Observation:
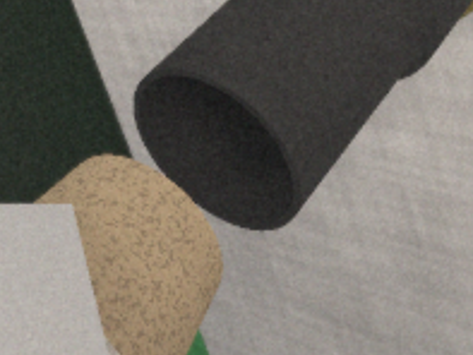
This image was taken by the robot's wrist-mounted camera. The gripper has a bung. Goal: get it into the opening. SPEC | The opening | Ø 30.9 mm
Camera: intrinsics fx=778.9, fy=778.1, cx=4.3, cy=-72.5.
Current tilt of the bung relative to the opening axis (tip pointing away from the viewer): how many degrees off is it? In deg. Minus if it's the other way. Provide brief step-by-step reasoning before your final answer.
If it were straight, the bung would be seen about 62° from end-on
It's seen about 53° from end-on
Its rear end leans 62 - 53 = 9° toward the viewer, so its tip points away from the viewer
Answer: +9
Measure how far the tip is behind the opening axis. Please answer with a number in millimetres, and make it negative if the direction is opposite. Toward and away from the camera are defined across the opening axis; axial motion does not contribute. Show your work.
Tip at [141, 230], opening at [210, 150]
Gap along the axis ≈ 23.0 mm
Pushed straight in, it lands at [221, 141]
Its miss has a component of 14.0 px toward the viewer
Scale that way ≈ 3.34 px/mm
Offset = 14.0 / 3.34 = 4.2 mm
Answer: -4.2
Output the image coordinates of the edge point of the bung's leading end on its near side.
[179, 187]
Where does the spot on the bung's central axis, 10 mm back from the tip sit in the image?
[107, 273]
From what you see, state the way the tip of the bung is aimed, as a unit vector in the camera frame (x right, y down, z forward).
[0.62, -0.37, 0.69]
